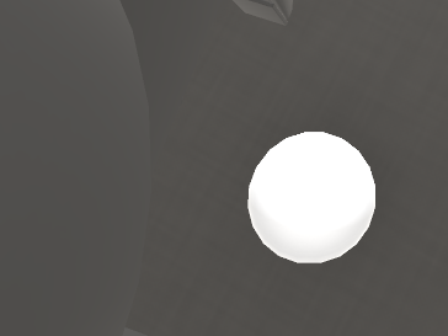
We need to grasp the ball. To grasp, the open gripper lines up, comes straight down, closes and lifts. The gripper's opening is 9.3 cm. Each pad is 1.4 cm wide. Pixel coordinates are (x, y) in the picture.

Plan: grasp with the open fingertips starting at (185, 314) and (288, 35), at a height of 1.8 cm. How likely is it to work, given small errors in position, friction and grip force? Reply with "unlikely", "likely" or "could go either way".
unlikely
